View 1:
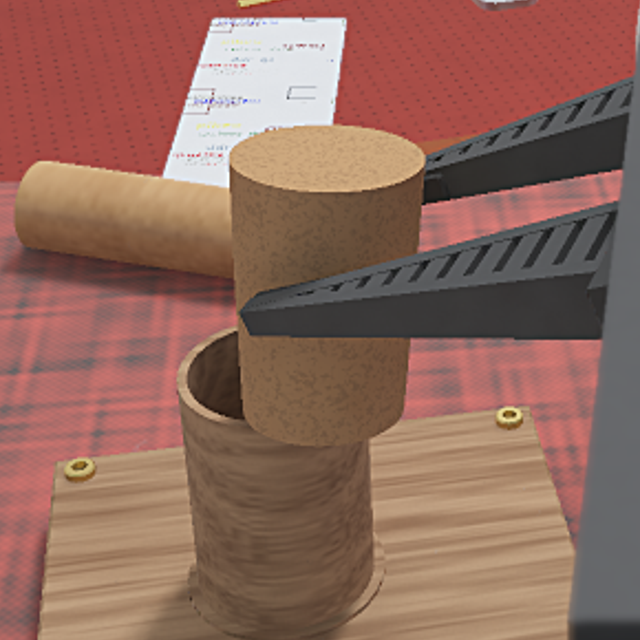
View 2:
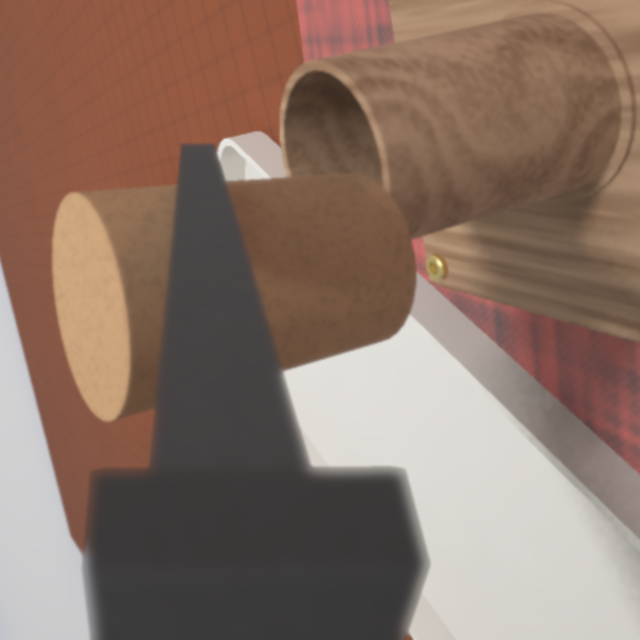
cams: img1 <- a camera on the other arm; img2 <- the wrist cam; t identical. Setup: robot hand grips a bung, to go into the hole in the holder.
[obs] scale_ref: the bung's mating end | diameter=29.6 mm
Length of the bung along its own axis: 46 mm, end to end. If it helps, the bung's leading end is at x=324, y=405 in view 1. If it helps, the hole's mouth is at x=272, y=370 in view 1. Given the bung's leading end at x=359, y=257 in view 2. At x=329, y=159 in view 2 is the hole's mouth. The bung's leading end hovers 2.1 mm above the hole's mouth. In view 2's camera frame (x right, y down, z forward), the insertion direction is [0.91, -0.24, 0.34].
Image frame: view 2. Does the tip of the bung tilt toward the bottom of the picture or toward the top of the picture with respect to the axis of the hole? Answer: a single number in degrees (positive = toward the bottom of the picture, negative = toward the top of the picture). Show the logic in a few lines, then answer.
Tip at x=359, y=257
30 mm back along its center line: x=190, y=287
If it were straight, that would be at x=188, y=310
The difference has a component of 22.4 px toward the top of the picture
At about 6.87 px/mm, that's 22.4 / 6.87 = 3.3 mm
Its back end leans asin(3.3 / 30) = 6° that way, so its tip points toward the bottom of the picture
=> 6

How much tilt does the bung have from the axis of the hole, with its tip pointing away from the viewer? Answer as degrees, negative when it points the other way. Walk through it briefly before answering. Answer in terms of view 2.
If it were straight, the bung would be seen about 60° from end-on
It's seen about 54° from end-on
Its back end leans 60 - 54 = 6° toward the viewer, so its tip points away from the viewer
=> 6

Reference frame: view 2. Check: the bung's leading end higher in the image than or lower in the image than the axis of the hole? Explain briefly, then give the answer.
Tip at x=359, y=257, hole at x=329, y=159
Gap along the axis ≈ 2.1 mm
Pushed straight in, it lands at x=370, y=254
Its miss has a component of 102.1 px toward the bottom of the picture
Scale that way ≈ 6.13 px/mm
Offset = 102.1 / 6.13 = 16.7 mm
=> lower

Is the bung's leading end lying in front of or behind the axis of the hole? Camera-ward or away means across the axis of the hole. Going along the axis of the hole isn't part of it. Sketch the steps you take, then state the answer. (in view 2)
View 2: tip at x=359, y=257, hole at x=329, y=159
View 1: tip at x=324, y=405, hole at x=272, y=370
Let g be the gap along the axis, d the offset away from view 2's camera, and s the offset downward in view 2
s ≈ 16.6 mm
In view 2 it looks -0.7 mm out along the axis: 0.87 g + 0.5 d - 0.03 s = -0.7
In view 1 it looks 8.2 mm across the axis (right is positive): -0.97 d + 0.25 s = 8.2
Solving: g = 2.2 mm, d = -4.2 mm
=> in front
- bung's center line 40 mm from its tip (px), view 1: x=327, y=190
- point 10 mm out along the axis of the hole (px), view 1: x=269, y=323
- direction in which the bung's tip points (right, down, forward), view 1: [-0.08, 0.94, 0.34]
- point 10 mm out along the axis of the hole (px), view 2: x=276, y=173
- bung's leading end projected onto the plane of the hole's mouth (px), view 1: x=325, y=415

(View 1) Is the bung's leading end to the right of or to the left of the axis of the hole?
right

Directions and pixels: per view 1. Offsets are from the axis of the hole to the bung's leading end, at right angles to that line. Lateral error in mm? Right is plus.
8.4 mm
